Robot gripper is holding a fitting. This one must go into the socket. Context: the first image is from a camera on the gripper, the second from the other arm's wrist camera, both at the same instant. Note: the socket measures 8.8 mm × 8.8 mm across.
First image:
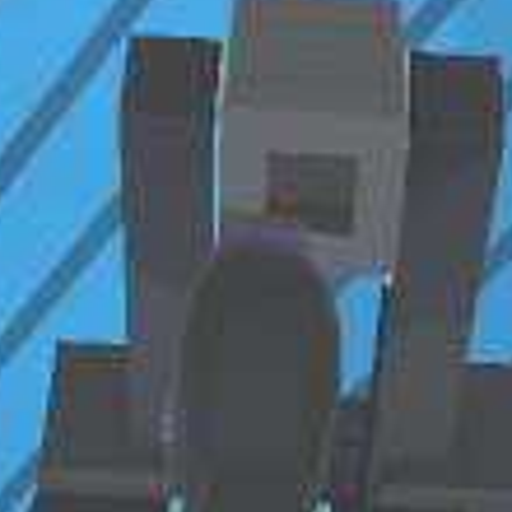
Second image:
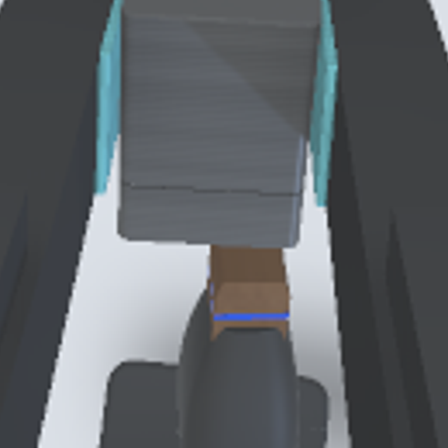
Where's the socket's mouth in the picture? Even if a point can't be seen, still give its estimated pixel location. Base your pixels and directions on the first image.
[310, 194]
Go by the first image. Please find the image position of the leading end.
[259, 245]
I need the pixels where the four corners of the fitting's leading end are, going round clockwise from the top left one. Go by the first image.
[228, 209], [300, 220], [288, 279], [218, 269]
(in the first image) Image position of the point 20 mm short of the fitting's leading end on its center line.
[253, 372]
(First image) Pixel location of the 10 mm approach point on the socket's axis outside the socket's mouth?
[309, 249]
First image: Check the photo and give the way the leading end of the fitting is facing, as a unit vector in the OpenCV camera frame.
[-0.02, -0.62, 0.78]
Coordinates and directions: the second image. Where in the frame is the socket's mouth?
[211, 183]
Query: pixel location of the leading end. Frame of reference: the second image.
[250, 260]
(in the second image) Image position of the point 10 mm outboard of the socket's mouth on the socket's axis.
[207, 255]
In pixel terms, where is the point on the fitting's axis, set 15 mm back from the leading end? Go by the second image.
[241, 356]
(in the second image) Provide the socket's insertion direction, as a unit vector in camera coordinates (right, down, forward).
[0.07, -0.86, -0.51]
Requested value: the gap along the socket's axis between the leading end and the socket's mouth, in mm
11.7
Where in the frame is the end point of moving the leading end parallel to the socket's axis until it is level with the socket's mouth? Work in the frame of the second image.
[257, 178]
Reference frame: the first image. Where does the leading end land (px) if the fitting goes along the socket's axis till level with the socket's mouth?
[262, 180]
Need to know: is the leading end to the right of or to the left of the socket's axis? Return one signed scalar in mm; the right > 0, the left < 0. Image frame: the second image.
+4.7
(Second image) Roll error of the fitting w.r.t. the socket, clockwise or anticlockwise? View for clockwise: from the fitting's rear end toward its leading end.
Clockwise
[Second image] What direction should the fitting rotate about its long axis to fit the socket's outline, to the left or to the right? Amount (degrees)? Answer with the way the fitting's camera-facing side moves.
6 degrees left
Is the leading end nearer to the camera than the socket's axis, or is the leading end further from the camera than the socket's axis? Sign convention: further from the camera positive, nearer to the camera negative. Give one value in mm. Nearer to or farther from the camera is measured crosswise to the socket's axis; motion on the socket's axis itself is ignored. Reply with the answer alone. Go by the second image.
+1.3
